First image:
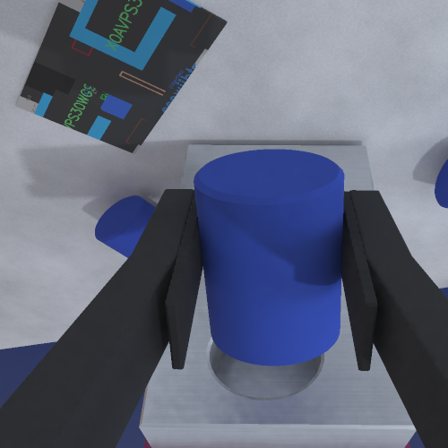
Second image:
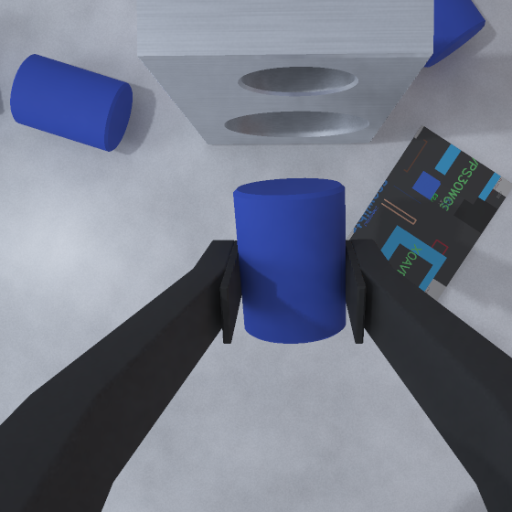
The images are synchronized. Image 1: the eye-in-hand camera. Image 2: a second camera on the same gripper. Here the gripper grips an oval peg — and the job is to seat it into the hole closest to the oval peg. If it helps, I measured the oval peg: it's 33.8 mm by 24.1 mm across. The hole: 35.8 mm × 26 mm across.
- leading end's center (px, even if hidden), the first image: x=275, y=330
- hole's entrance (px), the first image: x=265, y=352
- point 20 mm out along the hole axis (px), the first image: x=264, y=325
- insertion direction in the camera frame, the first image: [0.00, 0.72, 0.70]
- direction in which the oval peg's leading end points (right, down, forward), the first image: [0.04, 0.91, 0.41]
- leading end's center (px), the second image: x=288, y=186
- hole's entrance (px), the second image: x=298, y=82
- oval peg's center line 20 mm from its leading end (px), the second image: x=291, y=248
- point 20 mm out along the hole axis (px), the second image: x=298, y=146
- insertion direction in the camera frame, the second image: [0.00, -1.00, -0.01]
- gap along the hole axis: 33 mm
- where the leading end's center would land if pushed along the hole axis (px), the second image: x=288, y=74
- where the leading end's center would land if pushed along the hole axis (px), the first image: x=274, y=376
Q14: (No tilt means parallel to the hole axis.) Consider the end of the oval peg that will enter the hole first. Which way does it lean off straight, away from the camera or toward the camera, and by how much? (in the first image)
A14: Toward the camera, 20°
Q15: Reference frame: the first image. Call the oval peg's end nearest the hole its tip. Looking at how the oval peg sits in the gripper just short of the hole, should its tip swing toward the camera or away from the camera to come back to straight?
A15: Its tip should swing 20° away from the camera.
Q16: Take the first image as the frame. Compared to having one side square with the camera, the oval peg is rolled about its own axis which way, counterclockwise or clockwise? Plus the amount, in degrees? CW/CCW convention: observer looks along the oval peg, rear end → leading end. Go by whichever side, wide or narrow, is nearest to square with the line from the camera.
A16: 2° clockwise
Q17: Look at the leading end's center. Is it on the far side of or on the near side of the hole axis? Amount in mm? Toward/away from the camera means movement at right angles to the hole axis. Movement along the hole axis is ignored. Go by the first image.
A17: 7 mm to the near side
